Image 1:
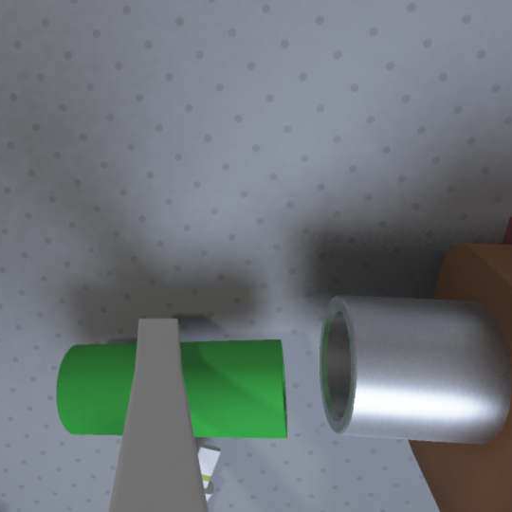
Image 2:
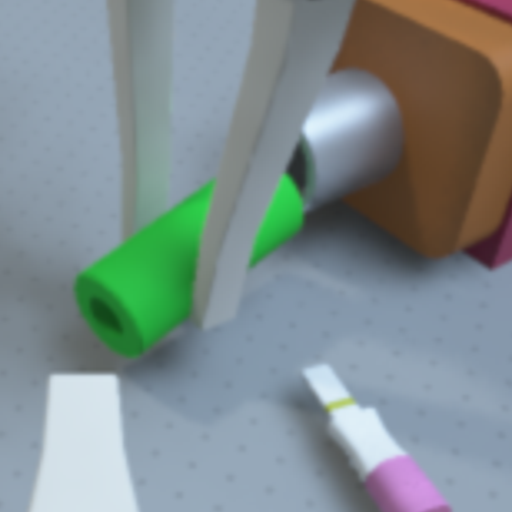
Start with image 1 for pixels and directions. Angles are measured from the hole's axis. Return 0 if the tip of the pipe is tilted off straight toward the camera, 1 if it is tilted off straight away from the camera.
0
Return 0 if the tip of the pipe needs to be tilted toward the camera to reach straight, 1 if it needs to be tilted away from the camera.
1
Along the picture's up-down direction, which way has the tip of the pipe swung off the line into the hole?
Upward
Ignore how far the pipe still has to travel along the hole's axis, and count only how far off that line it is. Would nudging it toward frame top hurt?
No
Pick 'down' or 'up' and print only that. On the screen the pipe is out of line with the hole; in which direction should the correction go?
up
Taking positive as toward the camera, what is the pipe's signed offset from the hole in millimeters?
-8 mm
